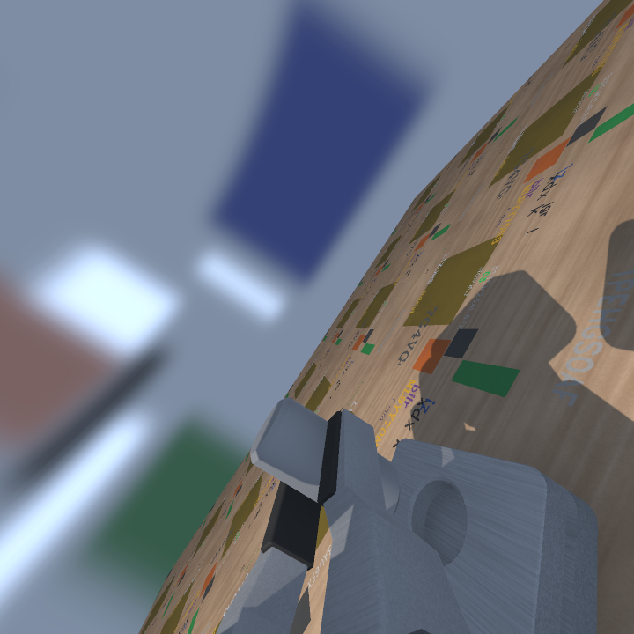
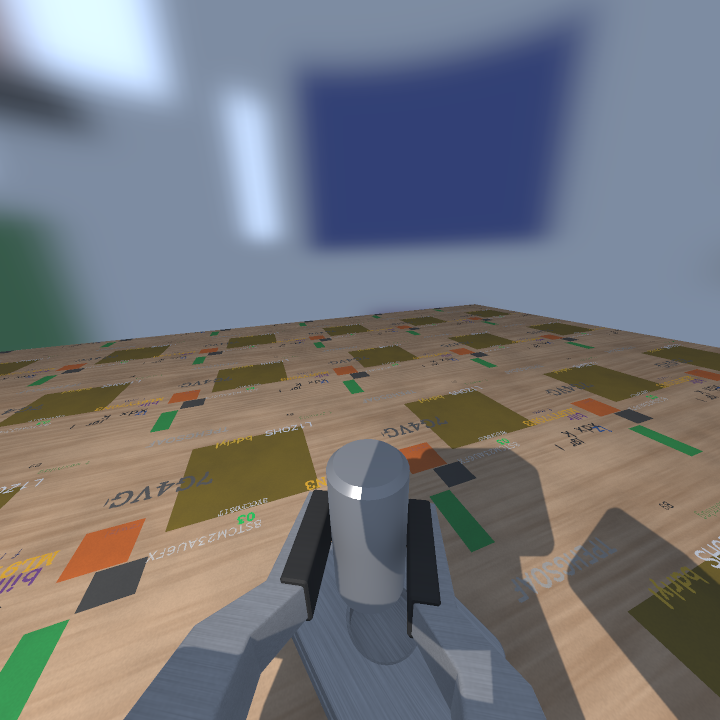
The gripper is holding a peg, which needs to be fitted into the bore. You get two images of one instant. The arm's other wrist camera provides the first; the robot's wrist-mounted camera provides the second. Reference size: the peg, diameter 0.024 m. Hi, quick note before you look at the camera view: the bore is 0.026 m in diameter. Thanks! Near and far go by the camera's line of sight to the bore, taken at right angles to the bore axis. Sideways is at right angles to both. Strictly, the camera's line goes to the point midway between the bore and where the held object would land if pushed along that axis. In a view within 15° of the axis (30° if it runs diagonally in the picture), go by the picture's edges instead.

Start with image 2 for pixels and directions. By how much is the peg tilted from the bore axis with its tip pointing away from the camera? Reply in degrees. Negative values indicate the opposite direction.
+1
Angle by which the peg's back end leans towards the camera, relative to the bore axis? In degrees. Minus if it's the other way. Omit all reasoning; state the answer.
+1
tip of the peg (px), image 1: (381, 496)
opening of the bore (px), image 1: (434, 516)
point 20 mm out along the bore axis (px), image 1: (390, 488)
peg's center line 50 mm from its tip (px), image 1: (267, 425)
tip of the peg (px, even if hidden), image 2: (369, 576)
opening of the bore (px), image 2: (383, 613)
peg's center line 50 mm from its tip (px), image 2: (367, 461)
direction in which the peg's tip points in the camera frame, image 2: [0.03, 0.93, 0.35]
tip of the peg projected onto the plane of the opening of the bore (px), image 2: (371, 613)
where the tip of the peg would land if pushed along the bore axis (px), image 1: (425, 523)
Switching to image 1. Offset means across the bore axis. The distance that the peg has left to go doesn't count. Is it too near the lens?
No
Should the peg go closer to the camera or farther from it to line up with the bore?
Closer
